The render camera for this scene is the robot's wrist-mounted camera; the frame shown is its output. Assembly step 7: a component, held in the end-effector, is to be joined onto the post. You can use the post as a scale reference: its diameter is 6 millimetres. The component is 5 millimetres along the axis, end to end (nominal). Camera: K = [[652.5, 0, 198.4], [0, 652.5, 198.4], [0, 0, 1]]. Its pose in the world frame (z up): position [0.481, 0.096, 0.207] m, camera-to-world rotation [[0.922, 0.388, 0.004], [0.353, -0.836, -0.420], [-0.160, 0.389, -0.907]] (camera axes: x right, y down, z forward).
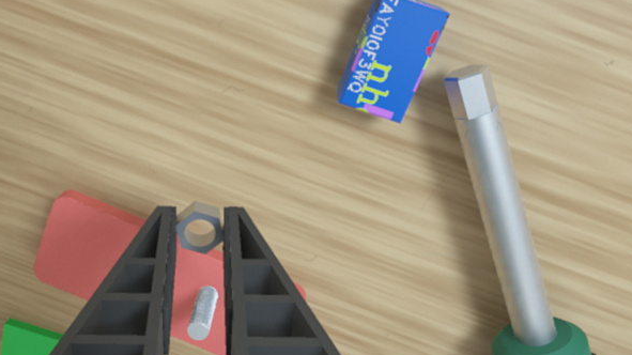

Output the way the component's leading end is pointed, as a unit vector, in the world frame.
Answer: [-0.16, 0.01, -0.99]
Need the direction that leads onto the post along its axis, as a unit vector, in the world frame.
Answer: [0.00, 0.00, -1.00]
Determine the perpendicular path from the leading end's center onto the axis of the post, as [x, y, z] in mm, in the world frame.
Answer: [11.3, -38.1, 0.0]
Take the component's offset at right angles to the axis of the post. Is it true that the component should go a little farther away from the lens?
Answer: Yes
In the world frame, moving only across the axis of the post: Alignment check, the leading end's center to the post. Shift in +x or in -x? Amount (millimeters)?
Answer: 11.3 mm +x
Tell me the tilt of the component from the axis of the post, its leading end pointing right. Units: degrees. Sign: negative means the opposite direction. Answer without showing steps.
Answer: -9
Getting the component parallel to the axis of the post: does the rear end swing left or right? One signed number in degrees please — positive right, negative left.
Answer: -9
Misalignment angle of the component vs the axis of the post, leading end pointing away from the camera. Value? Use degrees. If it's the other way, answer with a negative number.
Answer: -2
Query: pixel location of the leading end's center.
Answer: [200, 221]
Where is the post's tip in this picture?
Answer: [197, 331]
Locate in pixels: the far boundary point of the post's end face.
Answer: [194, 340]
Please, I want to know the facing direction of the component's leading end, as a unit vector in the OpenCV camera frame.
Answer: [0.02, -0.45, 0.89]
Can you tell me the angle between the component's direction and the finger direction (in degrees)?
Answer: 3
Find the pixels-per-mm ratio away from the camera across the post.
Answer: 3.1
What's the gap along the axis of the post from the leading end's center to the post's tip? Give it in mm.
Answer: 14.9 mm
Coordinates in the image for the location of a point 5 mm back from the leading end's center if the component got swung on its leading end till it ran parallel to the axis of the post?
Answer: [196, 231]
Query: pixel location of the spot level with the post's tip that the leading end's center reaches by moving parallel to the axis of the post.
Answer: [210, 196]
